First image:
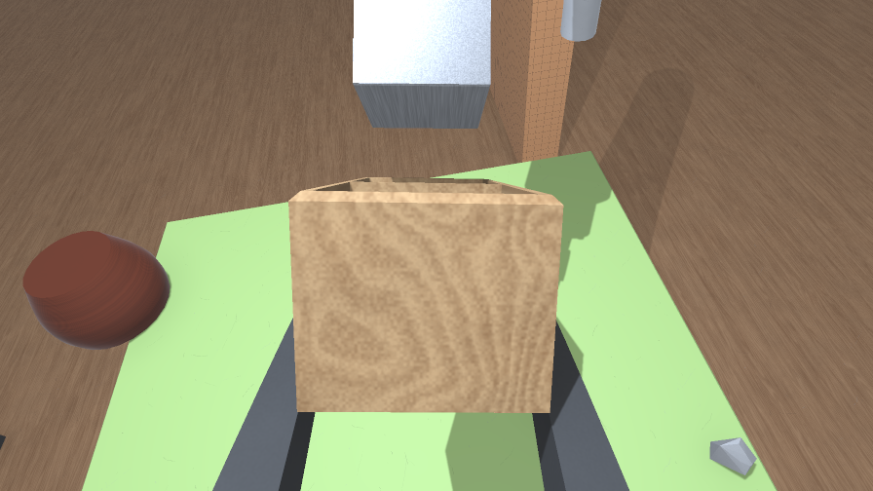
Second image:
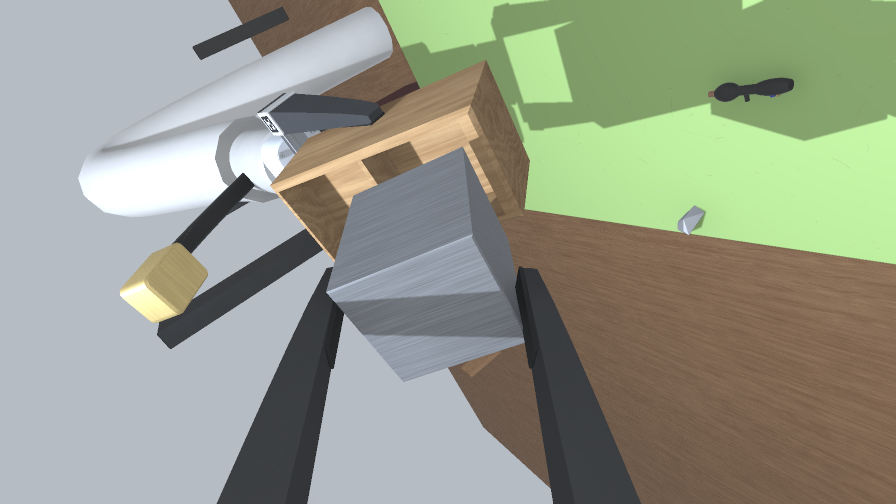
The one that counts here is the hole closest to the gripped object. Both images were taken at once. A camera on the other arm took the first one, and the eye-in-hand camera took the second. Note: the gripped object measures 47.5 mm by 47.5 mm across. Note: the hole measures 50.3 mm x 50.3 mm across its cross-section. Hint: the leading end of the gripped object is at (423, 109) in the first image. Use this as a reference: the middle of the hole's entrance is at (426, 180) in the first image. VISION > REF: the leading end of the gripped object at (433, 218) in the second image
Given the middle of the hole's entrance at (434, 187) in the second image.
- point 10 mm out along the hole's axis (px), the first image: (426, 154)
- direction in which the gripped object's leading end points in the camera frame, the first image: [-0.01, 1.00, -0.06]
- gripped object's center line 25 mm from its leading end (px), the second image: (433, 254)
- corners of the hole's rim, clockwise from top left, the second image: (360, 160), (458, 122), (505, 214), (414, 239)
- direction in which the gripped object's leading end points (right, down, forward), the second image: [-0.02, -0.60, 0.80]
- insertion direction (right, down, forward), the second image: [0.19, -0.67, 0.72]
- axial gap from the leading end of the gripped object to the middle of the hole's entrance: 27.4 mm
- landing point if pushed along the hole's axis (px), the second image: (446, 180)
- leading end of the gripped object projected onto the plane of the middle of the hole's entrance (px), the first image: (422, 179)
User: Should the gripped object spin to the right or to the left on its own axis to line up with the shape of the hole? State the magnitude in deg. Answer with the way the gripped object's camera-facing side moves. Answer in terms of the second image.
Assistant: 1° left
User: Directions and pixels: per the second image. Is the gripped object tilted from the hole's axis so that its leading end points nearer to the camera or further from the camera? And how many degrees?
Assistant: 9° further
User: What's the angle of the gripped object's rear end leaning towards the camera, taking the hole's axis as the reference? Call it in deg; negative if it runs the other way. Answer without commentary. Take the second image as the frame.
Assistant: +9
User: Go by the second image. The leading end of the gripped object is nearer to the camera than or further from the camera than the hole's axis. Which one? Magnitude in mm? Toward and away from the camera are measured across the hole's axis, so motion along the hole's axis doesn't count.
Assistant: 6.0 mm nearer
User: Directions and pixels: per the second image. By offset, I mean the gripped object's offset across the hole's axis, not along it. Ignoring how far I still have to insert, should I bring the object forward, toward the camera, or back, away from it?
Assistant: I should bring it back.
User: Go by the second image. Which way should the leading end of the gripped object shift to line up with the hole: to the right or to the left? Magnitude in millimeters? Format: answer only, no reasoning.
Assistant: 4.2 mm left
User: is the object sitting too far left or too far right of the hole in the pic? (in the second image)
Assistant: too far right
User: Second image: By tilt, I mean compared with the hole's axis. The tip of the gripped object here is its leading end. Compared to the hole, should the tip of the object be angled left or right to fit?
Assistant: Right.
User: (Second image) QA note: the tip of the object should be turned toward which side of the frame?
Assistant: Right
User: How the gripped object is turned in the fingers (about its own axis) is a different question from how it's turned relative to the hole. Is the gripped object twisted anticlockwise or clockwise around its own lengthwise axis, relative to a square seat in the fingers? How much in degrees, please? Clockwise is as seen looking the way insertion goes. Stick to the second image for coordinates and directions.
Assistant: 27° anticlockwise
